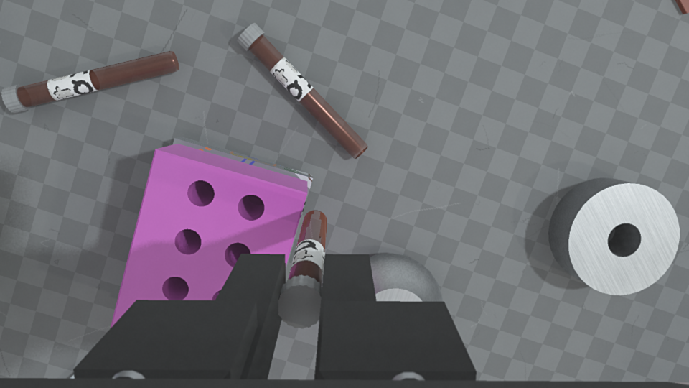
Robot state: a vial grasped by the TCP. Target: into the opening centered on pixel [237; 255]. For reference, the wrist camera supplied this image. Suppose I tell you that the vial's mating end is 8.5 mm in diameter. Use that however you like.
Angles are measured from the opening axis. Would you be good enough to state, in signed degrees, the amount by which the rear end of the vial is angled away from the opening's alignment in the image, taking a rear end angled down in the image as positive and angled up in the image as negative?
+4°

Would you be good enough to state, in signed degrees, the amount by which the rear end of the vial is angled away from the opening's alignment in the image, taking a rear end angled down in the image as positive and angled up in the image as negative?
+4°

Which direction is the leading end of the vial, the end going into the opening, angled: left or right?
right

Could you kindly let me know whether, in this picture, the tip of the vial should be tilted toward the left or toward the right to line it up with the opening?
The tip should be tilted toward the left.

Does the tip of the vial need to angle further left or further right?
Further left

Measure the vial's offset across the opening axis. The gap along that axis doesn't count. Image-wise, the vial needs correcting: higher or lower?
Lower

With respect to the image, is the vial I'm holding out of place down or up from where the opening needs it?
up

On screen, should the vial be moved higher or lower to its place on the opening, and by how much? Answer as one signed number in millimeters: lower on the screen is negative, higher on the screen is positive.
-13.5 mm

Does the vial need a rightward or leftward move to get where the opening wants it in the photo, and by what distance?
Leftward, 28.2 mm
